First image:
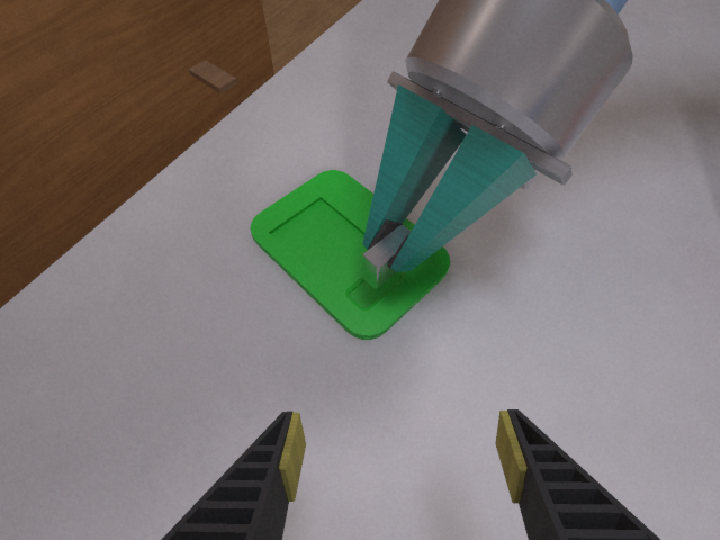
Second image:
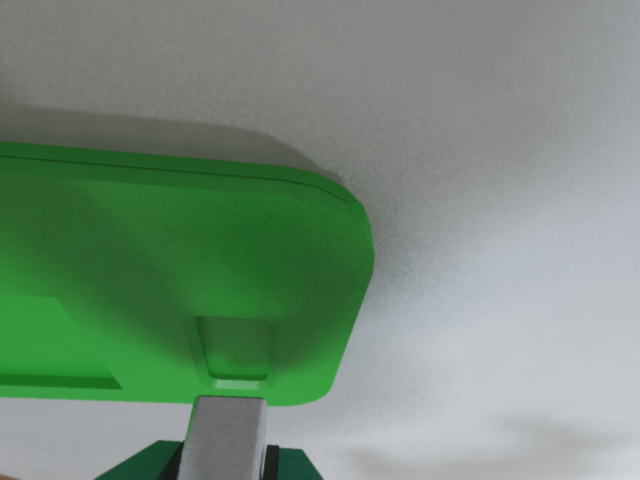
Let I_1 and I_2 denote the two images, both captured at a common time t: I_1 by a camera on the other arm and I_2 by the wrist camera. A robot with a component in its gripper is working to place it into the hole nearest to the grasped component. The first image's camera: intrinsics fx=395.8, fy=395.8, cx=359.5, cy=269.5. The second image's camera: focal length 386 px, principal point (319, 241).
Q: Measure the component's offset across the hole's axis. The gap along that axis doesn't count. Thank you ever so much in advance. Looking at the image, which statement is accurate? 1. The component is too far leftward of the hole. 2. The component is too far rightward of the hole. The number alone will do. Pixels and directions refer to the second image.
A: 2
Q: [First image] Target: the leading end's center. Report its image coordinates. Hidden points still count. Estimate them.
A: (386, 267)
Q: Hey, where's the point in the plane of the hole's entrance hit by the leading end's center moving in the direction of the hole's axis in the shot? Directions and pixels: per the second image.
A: (245, 349)
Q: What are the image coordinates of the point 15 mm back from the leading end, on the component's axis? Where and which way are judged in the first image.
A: (389, 251)
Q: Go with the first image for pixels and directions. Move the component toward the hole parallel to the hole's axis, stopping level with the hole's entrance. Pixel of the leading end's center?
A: (384, 281)
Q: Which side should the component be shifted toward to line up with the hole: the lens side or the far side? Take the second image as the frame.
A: the far side
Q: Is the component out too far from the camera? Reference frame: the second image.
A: No
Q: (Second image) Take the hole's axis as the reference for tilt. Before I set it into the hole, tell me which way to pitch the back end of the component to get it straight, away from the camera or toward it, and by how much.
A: Away from the camera by 2°
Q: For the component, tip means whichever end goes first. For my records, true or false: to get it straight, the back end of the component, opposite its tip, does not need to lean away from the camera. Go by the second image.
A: False
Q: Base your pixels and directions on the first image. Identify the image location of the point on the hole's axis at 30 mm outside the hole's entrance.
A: (378, 254)
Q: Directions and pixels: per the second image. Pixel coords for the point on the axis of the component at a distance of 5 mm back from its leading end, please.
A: (230, 456)
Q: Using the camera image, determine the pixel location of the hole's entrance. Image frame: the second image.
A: (234, 358)
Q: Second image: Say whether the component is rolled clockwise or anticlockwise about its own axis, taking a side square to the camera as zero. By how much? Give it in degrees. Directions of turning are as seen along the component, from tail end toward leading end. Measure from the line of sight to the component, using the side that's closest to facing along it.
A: 5 degrees anticlockwise
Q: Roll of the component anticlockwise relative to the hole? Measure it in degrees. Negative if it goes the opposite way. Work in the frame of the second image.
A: 0
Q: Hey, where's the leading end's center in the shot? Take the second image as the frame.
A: (235, 426)
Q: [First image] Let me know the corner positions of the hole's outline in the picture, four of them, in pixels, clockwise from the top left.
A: (347, 293), (386, 260), (403, 275), (364, 309)
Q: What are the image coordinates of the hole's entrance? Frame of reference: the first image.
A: (375, 283)
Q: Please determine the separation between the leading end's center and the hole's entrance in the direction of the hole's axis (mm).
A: 15.1
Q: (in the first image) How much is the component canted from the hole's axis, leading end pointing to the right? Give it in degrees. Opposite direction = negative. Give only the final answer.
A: -1
